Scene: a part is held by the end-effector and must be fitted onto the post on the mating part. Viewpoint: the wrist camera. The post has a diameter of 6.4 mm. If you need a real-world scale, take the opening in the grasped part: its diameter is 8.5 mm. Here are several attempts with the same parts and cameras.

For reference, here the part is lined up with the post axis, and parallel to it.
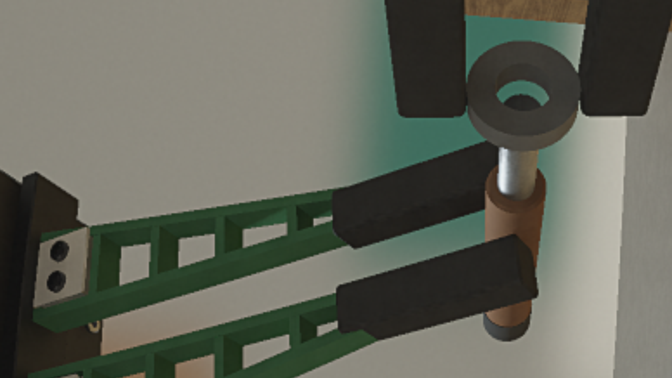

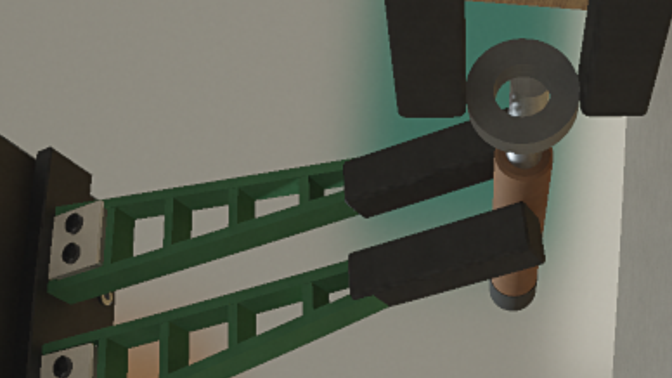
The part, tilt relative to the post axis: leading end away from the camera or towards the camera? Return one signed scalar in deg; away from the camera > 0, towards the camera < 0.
+10
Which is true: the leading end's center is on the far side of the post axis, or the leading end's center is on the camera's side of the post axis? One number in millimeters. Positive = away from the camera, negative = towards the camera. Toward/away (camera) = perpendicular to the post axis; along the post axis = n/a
-6.8
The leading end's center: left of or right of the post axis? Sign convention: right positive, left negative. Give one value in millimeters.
-0.9
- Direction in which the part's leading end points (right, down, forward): [0.04, 0.38, 0.92]

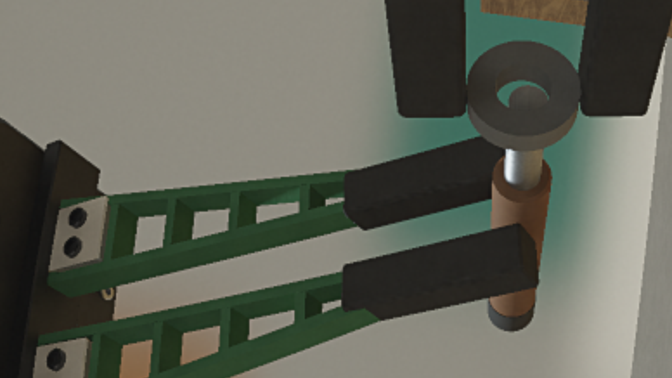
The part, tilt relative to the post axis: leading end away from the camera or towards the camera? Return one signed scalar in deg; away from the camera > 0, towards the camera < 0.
0
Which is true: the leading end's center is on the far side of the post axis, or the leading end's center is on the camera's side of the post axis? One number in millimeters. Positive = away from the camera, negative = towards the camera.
-3.5
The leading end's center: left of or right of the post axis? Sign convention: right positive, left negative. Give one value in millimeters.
-1.0
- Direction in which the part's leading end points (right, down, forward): [-0.03, 0.53, 0.85]

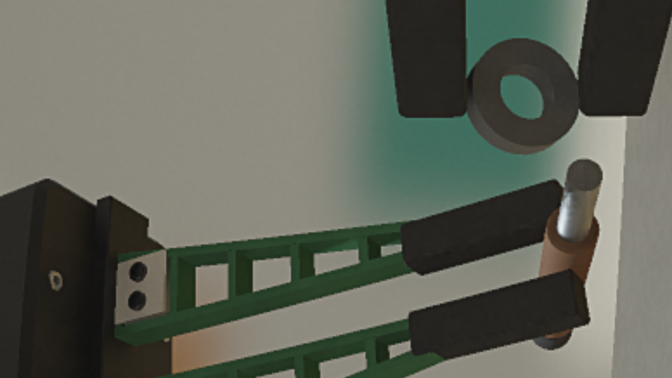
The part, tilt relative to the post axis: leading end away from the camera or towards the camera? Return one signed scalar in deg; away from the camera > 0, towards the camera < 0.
+8
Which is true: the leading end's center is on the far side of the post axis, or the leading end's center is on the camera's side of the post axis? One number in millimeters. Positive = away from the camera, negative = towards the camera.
-2.6
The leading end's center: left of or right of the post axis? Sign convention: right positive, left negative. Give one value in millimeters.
-12.6
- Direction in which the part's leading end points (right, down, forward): [-0.33, 0.31, 0.89]
